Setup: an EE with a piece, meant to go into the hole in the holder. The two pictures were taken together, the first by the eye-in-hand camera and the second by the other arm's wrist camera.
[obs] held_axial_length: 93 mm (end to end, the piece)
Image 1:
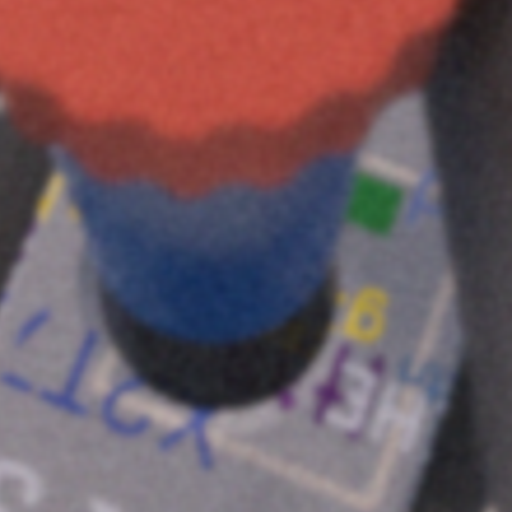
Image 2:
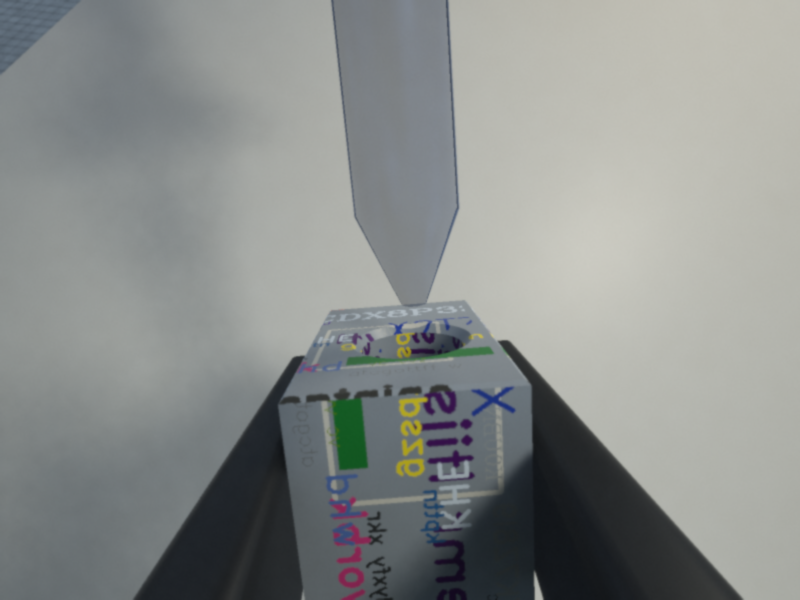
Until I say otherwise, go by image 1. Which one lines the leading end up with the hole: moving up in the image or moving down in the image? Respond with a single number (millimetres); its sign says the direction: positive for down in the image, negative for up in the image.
2
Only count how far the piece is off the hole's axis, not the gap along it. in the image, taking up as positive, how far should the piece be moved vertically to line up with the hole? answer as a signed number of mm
-2 mm
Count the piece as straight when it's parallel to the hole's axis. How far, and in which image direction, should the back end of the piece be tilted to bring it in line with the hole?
2° to the left
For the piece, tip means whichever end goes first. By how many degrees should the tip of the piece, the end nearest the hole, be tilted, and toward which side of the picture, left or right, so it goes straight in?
2° to the right
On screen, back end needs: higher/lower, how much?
Lower, 2°
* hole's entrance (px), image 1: [218, 281]
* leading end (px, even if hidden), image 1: [214, 243]
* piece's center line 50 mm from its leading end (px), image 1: [207, 94]
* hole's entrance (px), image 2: [411, 338]
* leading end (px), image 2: [413, 303]
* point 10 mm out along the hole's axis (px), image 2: [407, 285]
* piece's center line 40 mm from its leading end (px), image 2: [394, 54]
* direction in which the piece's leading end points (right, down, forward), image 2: [0.08, 0.97, 0.25]
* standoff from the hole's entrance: 7 mm
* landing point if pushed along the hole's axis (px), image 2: [416, 341]
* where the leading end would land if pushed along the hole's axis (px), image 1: [217, 254]
